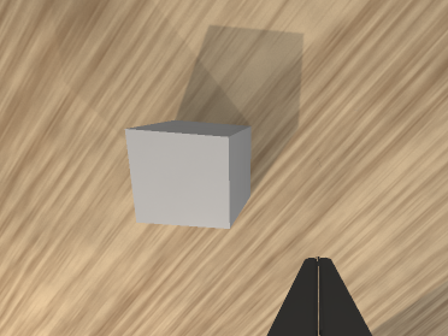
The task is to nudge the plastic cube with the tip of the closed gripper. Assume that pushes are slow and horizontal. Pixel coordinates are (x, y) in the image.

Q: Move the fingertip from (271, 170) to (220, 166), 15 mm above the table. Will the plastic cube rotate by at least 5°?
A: No.
